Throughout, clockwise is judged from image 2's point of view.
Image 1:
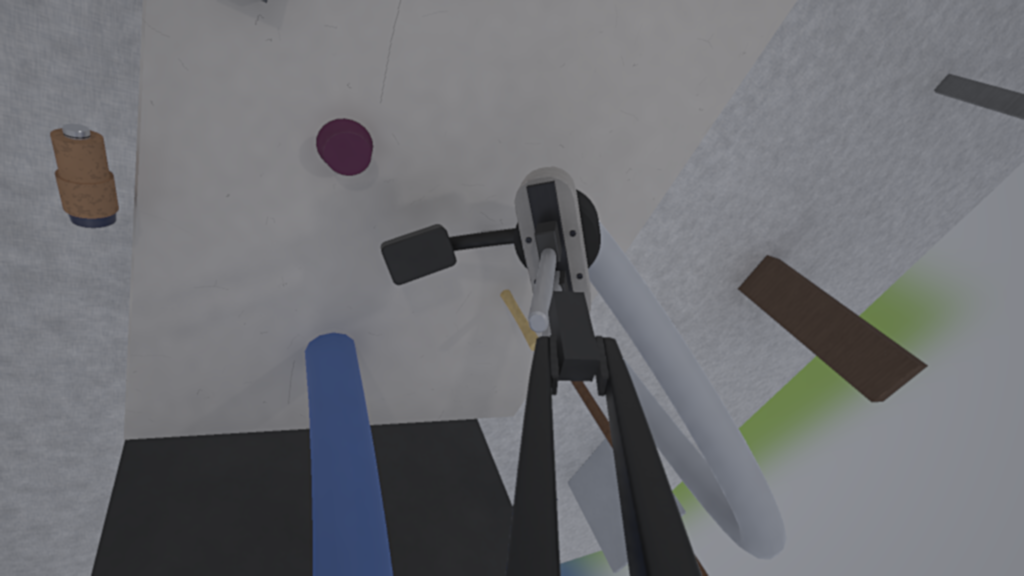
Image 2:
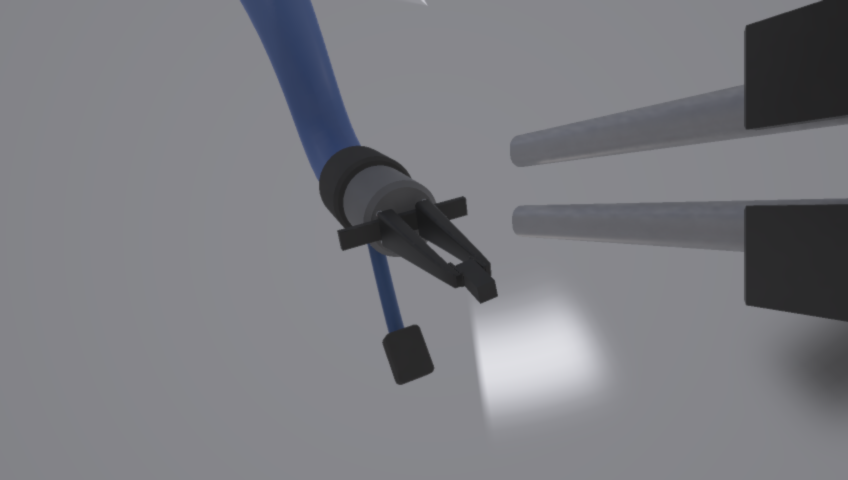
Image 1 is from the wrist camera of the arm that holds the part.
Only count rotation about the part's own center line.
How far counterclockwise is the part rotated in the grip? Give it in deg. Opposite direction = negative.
+7
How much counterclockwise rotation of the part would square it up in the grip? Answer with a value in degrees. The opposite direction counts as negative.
-7
